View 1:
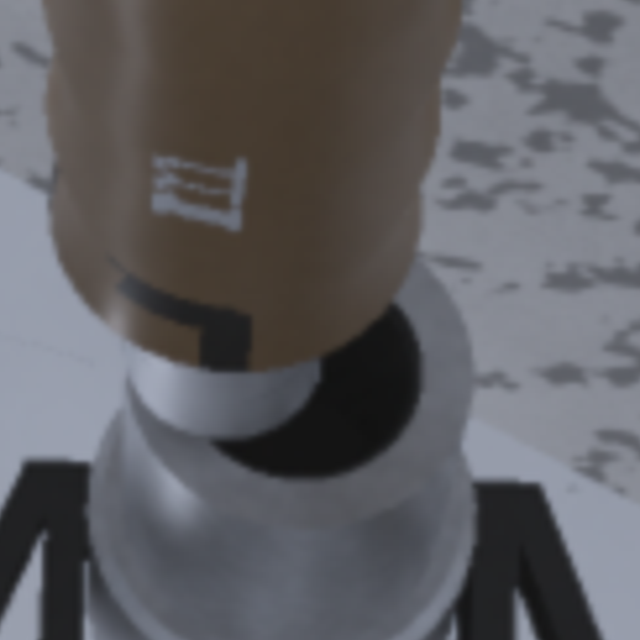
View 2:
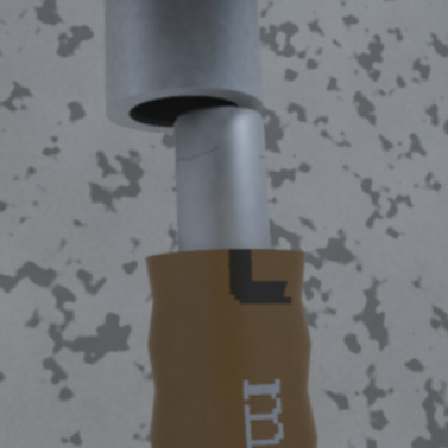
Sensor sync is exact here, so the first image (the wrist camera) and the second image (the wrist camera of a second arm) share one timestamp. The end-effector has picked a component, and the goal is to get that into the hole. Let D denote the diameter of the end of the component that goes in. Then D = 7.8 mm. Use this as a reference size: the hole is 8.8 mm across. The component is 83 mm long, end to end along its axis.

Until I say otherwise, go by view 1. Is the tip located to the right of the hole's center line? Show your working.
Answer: Tip at (223, 352), hole at (299, 367)
Gap along the axis ≈ 0.6 mm
Pushed straight in, it lands at (222, 359)
Its miss has a component of 77.3 px left
Scale that way ≈ 25.57 px/mm
Offset = 77.3 / 25.57 = 3.0 mm
Answer: No
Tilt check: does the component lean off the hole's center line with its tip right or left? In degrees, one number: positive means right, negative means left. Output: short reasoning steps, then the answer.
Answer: Tip at (223, 352)
20 mm back along its center line: (244, 90)
If it were straight, that would be at (243, 90)
The difference has a component of 0.3 px right
At about 29.93 px/mm, that's 0.3 / 29.93 = 0.0 mm
Its tail end leans asin(0.0 / 20) = 0° that way
Answer: 0
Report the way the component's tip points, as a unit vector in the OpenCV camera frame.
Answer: [-0.01, 0.48, 0.88]
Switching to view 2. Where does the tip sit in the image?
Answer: (218, 119)
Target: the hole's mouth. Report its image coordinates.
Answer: (183, 112)
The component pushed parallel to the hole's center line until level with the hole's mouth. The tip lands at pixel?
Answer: (217, 112)
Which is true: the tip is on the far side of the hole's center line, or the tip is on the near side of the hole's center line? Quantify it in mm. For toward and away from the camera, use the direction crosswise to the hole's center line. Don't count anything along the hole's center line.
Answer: Far side, 0.6 mm
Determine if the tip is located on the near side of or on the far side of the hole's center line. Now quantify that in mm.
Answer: Far side, 0.6 mm
